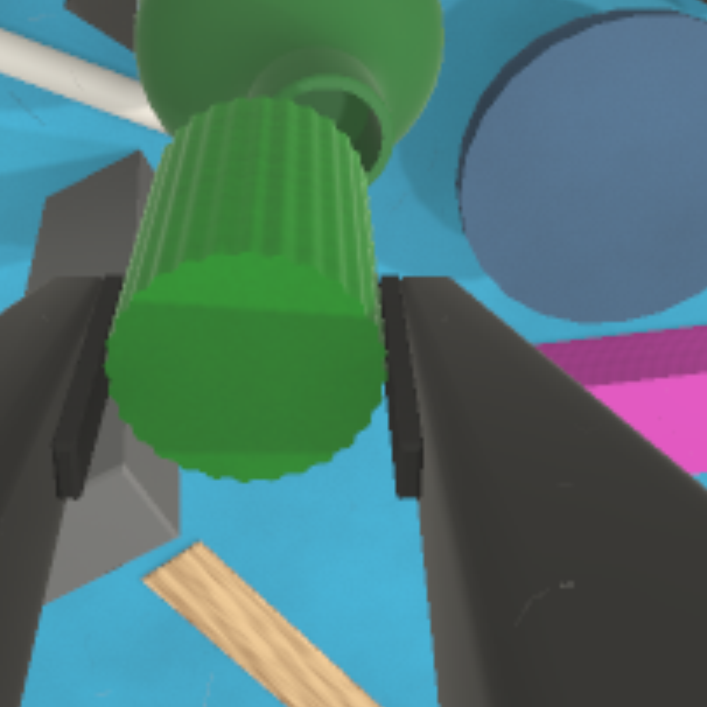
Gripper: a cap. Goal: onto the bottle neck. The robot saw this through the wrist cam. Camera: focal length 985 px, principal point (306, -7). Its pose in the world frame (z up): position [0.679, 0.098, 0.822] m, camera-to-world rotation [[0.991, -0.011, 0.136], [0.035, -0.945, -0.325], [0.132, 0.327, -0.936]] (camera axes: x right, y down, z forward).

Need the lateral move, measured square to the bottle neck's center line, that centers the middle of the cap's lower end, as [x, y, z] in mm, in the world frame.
[9.4, 0.8, 0.0]
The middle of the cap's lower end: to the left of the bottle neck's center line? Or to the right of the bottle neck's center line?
Left
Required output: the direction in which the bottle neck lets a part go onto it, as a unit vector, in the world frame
[0.00, 0.00, -1.00]
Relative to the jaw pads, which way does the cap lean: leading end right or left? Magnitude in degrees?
0 deg
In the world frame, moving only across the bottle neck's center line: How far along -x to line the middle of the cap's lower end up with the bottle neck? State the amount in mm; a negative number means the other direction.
-9.4
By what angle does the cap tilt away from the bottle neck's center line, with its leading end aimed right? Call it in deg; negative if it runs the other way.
8
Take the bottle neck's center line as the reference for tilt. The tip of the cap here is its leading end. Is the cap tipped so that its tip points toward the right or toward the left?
Its tip points toward the right.
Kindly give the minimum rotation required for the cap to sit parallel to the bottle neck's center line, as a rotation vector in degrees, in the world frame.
[-1, 8, 0]
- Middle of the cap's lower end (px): (260, 192)
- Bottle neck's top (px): (323, 143)
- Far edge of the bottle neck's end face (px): (337, 204)
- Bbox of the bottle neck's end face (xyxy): [250, 76, 395, 206]
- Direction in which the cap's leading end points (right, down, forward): [0.00, -0.34, 0.94]
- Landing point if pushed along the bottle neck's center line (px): (253, 150)
